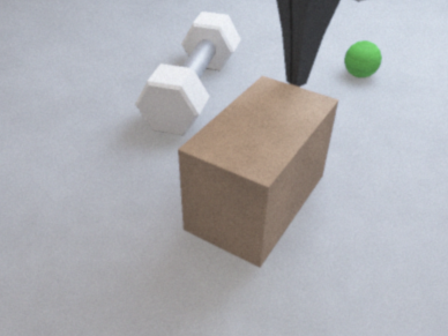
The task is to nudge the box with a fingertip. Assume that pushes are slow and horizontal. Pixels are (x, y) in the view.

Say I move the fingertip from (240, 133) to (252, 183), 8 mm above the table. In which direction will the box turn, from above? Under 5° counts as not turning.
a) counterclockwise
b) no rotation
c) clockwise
c
